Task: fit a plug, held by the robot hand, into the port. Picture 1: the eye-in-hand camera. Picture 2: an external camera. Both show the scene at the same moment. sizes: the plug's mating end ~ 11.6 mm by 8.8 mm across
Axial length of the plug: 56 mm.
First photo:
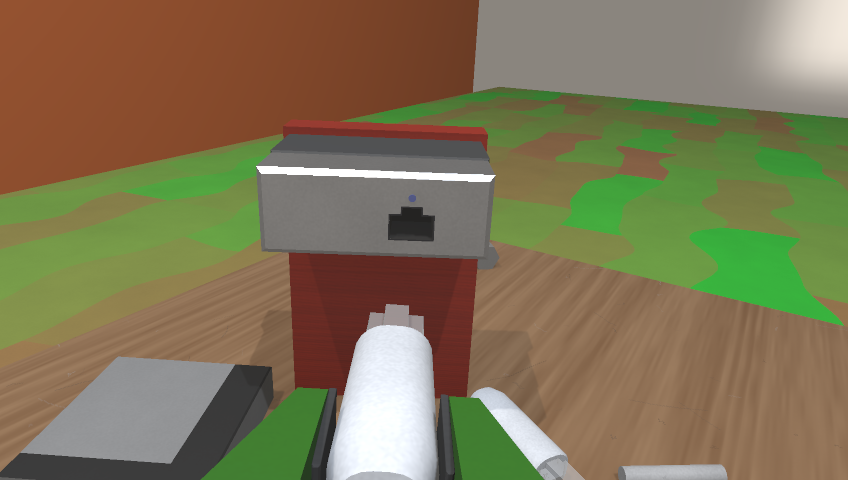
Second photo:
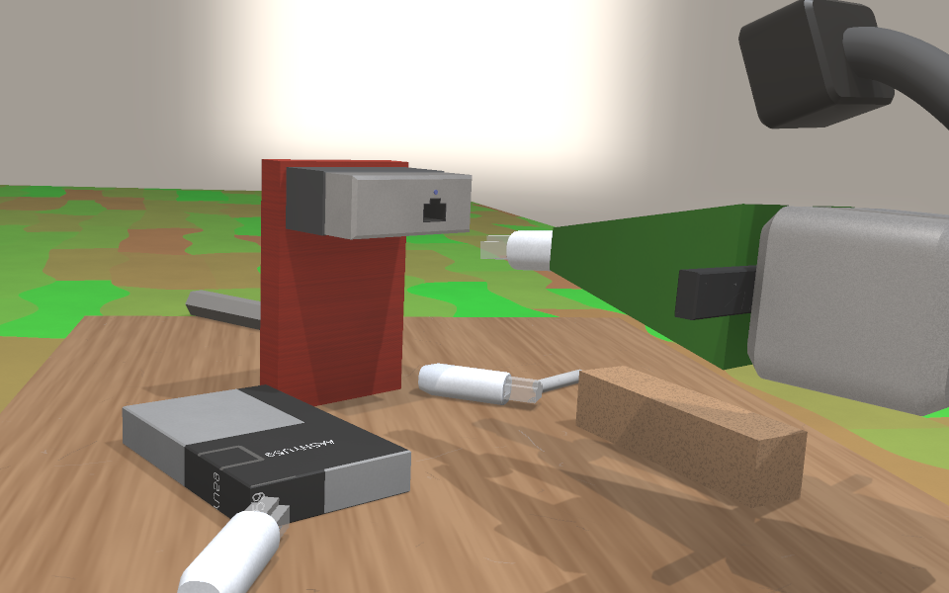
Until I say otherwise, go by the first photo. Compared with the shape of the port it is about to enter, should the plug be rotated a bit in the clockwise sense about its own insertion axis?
No
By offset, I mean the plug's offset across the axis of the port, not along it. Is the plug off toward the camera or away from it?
away
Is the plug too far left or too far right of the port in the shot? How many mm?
Left, 2.2 mm
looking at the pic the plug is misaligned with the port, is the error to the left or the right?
to the left
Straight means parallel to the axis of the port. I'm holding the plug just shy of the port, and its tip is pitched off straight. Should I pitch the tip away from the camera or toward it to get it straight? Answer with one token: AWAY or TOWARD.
TOWARD
